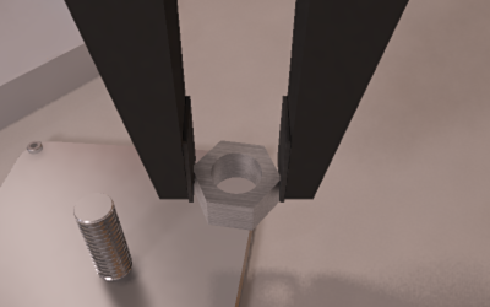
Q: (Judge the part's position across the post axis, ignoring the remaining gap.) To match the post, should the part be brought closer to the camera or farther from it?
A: Farther

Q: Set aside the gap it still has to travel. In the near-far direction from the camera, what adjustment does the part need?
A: Move it farther from the camera.

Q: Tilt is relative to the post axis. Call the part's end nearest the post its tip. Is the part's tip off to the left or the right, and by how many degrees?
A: The left, 2°

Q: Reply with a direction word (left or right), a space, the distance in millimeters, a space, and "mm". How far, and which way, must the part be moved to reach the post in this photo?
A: left 38 mm

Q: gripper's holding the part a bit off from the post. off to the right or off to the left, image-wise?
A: to the right

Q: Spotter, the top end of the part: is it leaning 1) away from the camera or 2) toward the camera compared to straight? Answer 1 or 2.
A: 2

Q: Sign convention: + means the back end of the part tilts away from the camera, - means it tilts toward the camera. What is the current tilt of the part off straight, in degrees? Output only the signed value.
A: -9

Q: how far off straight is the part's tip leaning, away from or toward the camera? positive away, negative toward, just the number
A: +9°
